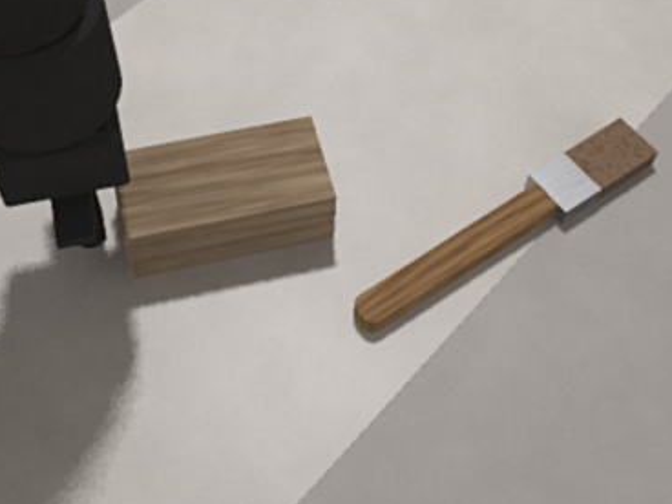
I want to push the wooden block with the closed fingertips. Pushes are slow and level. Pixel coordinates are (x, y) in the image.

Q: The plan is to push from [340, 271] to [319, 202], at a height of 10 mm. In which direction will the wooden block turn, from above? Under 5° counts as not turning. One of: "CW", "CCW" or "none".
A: CCW

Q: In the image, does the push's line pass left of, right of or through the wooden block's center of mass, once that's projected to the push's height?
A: Right of it

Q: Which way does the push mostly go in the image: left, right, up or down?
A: up
